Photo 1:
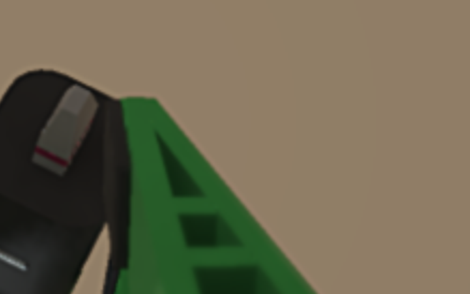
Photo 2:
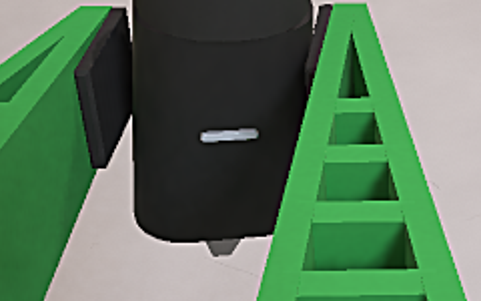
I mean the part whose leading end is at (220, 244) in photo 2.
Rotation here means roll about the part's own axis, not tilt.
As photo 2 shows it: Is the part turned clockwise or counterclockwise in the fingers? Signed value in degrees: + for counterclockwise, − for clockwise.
14
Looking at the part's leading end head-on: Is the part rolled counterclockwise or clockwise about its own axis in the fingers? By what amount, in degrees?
Clockwise, 14°
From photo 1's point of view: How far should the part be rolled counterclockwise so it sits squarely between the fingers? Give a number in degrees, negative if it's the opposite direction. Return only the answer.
14
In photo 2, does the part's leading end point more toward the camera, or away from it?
Away
